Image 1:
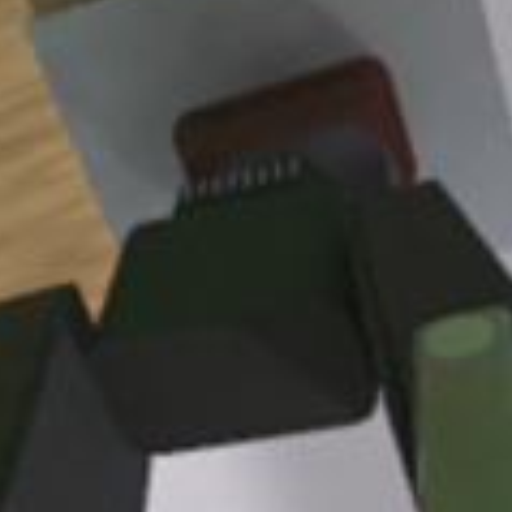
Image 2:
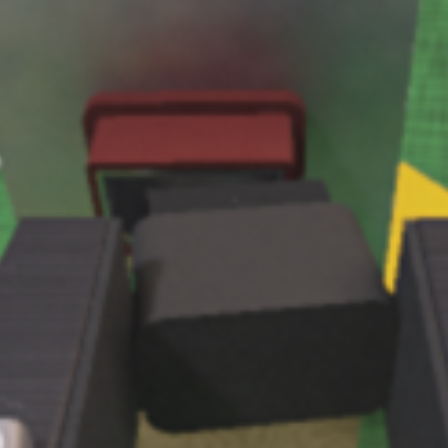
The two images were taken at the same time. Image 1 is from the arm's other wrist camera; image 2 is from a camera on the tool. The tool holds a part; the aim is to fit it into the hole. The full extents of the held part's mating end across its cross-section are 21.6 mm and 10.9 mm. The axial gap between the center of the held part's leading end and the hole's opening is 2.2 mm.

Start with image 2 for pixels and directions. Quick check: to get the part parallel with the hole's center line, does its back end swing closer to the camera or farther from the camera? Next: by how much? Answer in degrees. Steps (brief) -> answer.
Leading end at (237, 221)
20 mm back along its center line: (257, 312)
If it were straight, that would be at (233, 332)
The difference has a component of 18.5 px closer to the camera
At about 6.47 px/mm, that's 18.5 / 6.47 = 2.9 mm
Its back end leans asin(2.9 / 20) = 8° that way, so its leading end points farther from the camera
=> 8° farther
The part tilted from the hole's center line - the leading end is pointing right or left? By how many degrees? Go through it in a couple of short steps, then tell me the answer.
Leading end at (237, 221)
20 mm back along its center line: (257, 312)
If it were straight, that would be at (233, 332)
The difference has a component of 21.9 px right
At about 9.08 px/mm, that's 21.9 / 9.08 = 2.4 mm
Its back end leans asin(2.4 / 20) = 7° that way, so its leading end points left
=> 7° left
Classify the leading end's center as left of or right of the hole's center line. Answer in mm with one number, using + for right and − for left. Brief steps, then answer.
Leading end at (237, 221), hole at (193, 211)
Gap along the axis ≈ 2.2 mm
Pushed straight in, it lands at (237, 211)
Its miss has a component of 44.0 px right
Scale that way ≈ 7.75 px/mm
Offset = 44.0 / 7.75 = 5.7 mm
=> 5.7
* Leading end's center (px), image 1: (255, 207)
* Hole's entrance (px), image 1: (300, 187)
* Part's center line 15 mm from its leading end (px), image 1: (244, 285)
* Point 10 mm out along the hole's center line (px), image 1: (304, 222)
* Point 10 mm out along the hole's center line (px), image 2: (188, 261)
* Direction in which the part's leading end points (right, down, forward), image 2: [-0.13, -0.64, 0.76]
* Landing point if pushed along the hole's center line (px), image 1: (255, 199)
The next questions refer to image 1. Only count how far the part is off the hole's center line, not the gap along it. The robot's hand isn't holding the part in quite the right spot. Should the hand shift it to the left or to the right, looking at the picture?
It should shift it to the right.
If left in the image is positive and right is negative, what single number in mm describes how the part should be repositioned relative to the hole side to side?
-5.6 mm
